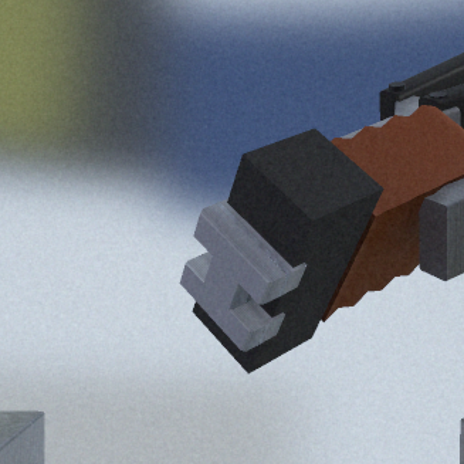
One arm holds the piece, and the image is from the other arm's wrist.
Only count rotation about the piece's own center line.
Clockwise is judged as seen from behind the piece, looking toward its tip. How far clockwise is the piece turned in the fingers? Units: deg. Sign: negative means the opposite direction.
-26
